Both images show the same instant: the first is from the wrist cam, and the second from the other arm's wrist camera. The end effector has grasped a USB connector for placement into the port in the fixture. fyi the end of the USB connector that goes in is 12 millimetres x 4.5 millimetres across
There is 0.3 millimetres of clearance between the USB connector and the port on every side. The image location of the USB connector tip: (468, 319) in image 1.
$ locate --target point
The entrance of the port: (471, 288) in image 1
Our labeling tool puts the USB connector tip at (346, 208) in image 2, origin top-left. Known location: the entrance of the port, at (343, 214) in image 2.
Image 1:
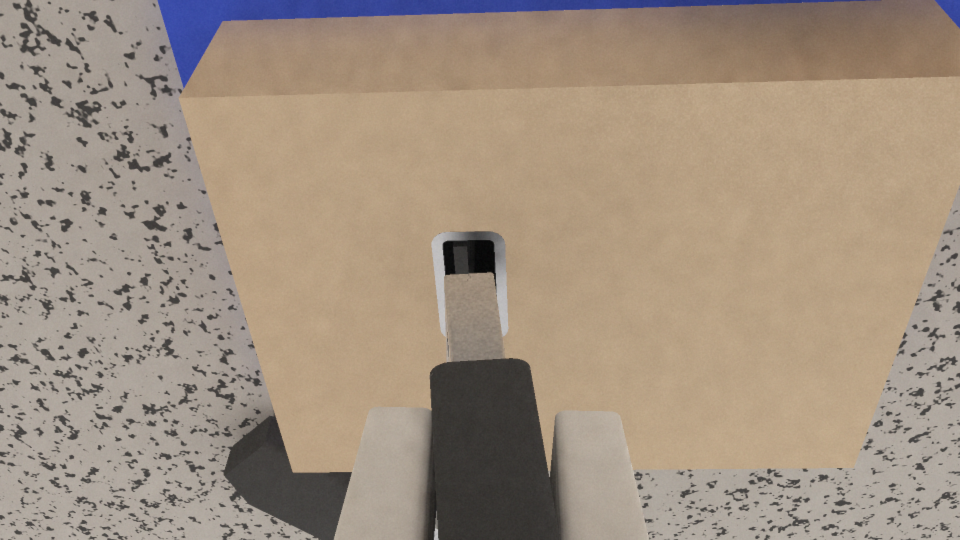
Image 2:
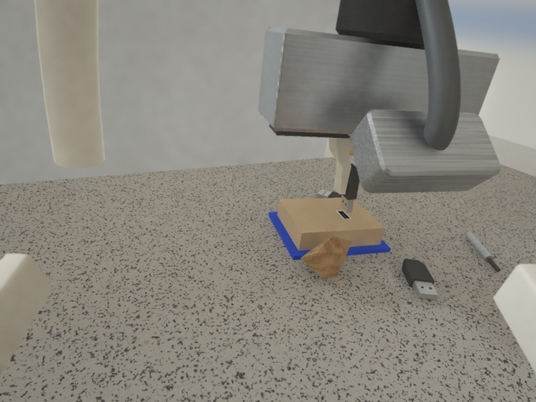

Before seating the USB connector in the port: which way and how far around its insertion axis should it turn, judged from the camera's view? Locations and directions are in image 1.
counterclockwise 2.8°

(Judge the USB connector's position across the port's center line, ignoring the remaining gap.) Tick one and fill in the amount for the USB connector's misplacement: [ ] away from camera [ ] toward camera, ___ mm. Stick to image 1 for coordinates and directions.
Toward camera, 2 mm

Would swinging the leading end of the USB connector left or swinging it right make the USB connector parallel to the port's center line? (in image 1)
right

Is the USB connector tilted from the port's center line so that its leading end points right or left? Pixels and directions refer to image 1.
left

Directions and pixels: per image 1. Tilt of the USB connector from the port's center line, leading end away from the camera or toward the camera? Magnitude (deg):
away, 0.3°
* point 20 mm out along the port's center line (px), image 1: (463, 448)
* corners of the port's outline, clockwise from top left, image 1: (441, 240), (494, 239), (498, 332), (450, 332)
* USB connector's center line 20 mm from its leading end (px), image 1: (488, 500)
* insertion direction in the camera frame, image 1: [0.02, -0.65, 0.76]
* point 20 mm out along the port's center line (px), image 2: (349, 192)
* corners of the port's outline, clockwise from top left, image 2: (337, 211), (343, 211), (350, 218), (344, 219)
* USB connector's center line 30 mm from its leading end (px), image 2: (350, 173)
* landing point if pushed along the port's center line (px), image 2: (344, 216)
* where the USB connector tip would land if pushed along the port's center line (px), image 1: (471, 275)

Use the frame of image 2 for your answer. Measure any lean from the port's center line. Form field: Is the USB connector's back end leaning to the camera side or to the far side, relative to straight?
The back end leans 3.3° to the camera side.
